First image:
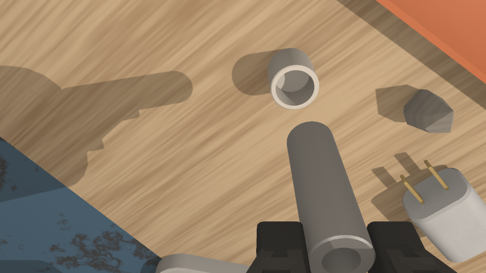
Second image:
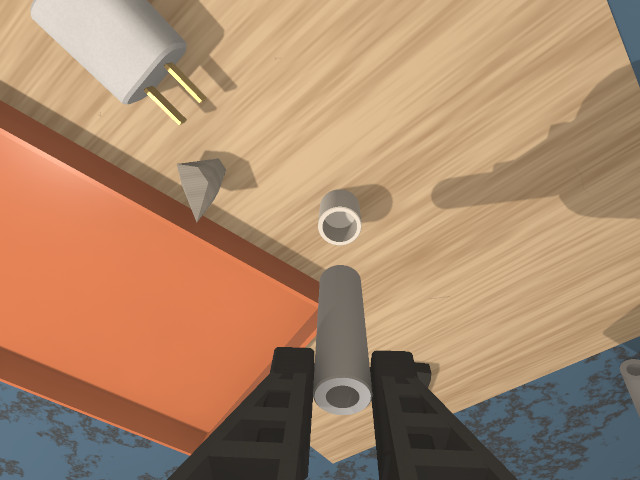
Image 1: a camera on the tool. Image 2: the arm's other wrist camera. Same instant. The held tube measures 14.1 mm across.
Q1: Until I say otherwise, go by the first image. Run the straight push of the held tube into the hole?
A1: Yes. It's lined up and straight, so push it straight in.
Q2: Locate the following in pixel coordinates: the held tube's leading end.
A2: (309, 141)
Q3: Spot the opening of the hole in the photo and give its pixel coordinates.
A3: (294, 88)
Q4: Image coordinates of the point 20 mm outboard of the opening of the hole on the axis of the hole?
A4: (301, 112)
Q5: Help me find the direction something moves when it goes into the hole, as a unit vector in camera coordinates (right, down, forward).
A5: [0.00, -0.52, 0.86]
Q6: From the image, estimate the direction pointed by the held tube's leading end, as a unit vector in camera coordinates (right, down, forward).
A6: [0.00, -0.52, 0.85]
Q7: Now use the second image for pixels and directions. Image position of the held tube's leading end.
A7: (340, 282)
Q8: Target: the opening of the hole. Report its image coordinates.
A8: (339, 227)
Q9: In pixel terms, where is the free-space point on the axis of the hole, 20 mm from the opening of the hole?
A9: (340, 251)
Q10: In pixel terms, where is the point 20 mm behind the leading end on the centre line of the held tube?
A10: (341, 321)
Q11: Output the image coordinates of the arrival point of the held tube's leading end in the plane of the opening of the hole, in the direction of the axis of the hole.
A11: (339, 227)
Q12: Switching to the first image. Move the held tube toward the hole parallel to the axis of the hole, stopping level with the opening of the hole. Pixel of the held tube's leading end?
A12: (295, 87)
